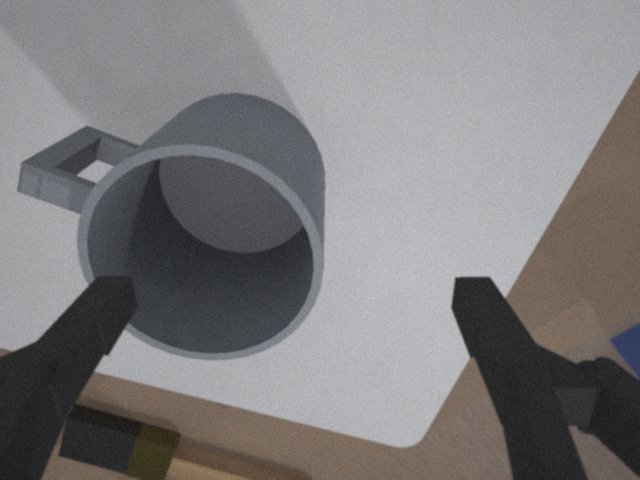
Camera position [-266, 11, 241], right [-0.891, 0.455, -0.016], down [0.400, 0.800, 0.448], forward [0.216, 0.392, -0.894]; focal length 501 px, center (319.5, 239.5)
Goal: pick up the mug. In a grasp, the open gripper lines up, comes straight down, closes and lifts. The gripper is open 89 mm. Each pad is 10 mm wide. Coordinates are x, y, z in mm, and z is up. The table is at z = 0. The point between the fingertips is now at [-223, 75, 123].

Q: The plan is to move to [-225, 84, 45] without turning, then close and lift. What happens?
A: It's held firmly, and lifts cleanly.

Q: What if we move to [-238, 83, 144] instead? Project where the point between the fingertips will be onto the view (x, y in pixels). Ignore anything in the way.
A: [358, 343]

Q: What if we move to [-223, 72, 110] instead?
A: [291, 262]

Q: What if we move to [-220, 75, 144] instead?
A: [277, 343]

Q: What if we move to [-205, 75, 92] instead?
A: [250, 264]

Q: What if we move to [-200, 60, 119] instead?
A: [198, 277]

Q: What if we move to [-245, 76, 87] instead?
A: [357, 213]

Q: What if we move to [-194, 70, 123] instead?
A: [197, 318]
